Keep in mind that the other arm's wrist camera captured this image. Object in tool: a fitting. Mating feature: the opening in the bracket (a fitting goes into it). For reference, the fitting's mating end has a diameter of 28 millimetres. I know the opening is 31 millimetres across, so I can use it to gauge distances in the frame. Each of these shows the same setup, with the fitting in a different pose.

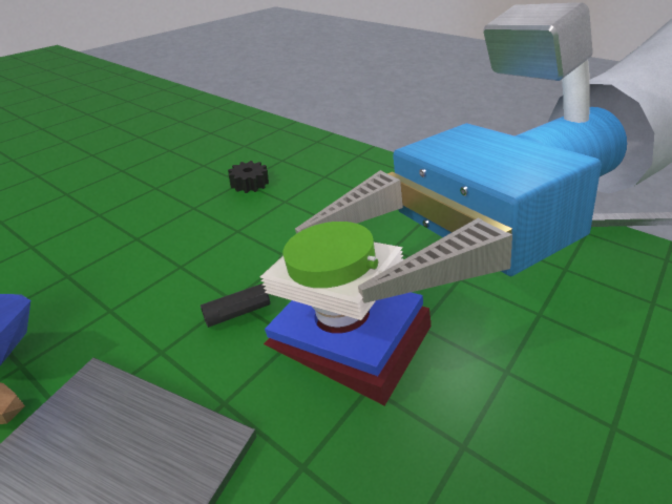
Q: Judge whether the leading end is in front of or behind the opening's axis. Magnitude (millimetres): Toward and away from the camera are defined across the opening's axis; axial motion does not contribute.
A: 0.0 mm
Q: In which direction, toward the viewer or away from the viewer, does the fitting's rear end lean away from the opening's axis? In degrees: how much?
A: 0°
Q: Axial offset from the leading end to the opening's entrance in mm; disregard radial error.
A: 2.6 mm

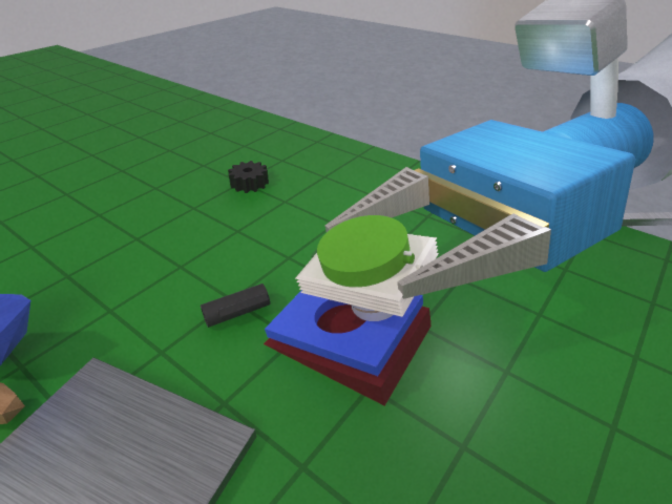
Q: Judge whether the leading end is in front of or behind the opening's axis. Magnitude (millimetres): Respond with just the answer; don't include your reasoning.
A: behind, 0.6 mm
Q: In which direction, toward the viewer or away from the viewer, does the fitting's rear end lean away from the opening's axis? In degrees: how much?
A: toward, 3°
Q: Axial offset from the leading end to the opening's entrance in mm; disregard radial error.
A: 2.3 mm

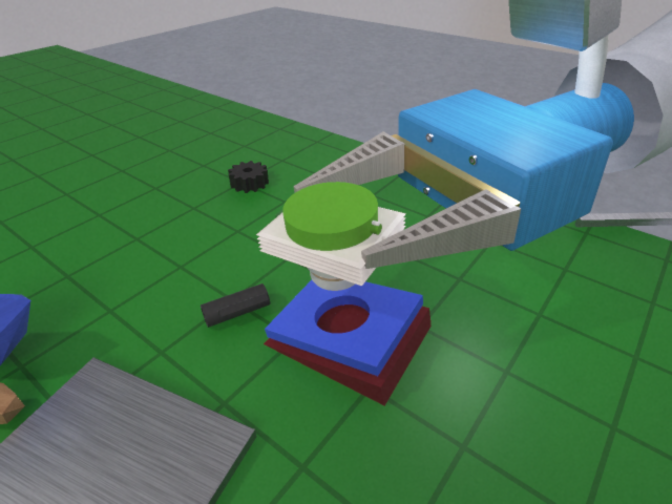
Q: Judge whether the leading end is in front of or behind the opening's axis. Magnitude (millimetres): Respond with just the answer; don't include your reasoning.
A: behind, 6.1 mm
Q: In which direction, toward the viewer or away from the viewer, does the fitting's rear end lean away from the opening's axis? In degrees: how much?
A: toward, 6°
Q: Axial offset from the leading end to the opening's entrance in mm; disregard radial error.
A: 22.8 mm
